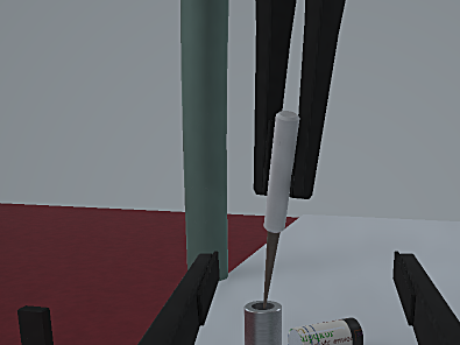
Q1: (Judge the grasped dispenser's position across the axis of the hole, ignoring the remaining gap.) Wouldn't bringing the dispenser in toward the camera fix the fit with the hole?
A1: No

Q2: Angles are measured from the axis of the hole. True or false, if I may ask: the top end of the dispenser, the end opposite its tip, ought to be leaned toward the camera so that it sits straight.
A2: False

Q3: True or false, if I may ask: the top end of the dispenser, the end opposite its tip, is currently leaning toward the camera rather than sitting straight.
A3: True

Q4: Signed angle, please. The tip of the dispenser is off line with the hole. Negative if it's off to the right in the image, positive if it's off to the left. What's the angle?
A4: 6°

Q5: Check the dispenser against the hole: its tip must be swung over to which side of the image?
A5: Right
